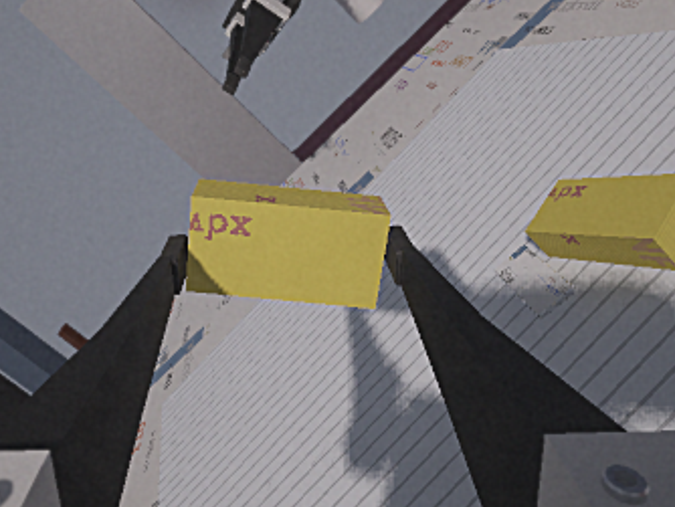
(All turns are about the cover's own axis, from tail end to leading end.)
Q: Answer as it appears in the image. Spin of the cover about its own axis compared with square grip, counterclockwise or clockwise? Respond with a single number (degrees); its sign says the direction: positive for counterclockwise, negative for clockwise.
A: -8.4

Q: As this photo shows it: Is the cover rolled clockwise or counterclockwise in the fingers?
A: Clockwise

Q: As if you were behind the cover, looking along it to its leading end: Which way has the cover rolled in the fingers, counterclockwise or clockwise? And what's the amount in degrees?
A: Clockwise, 8.4 deg
